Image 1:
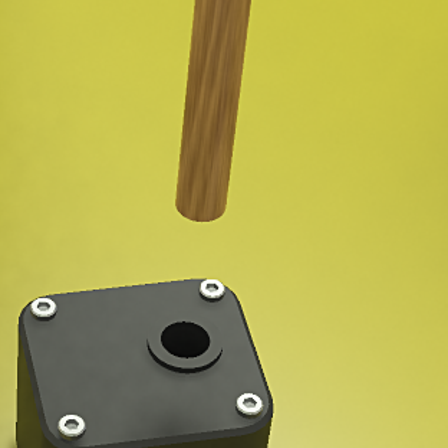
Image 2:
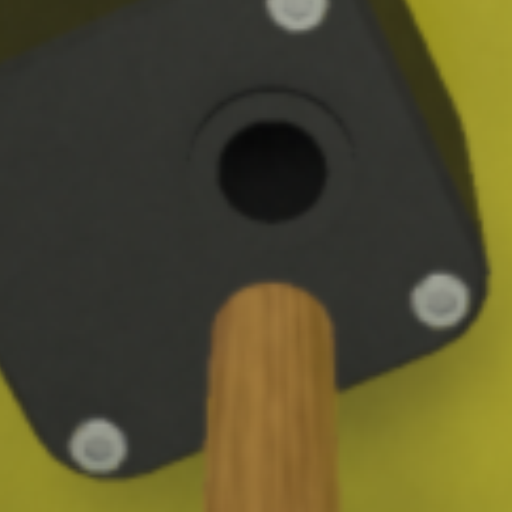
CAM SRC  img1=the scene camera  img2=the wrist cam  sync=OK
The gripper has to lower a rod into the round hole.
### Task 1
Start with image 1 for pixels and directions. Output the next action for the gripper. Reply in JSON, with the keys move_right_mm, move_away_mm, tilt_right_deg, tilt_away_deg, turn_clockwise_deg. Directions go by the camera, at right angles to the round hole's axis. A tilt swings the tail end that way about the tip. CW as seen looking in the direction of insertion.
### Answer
{"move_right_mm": 0.0, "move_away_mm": 0.2, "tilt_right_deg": 0, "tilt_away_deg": 0, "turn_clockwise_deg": 0}
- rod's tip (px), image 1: (200, 204)
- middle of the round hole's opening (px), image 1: (185, 339)
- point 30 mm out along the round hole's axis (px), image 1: (197, 231)
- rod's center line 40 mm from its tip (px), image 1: (219, 34)
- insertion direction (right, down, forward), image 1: [-0.03, 0.72, 0.70]
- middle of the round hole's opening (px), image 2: (272, 172)
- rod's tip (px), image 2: (272, 339)
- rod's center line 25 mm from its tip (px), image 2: (271, 482)
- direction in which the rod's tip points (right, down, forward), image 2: [-0.01, -0.42, 0.91]
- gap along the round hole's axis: 3.73 cm
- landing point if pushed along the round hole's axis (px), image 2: (272, 173)
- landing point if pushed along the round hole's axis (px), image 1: (185, 340)
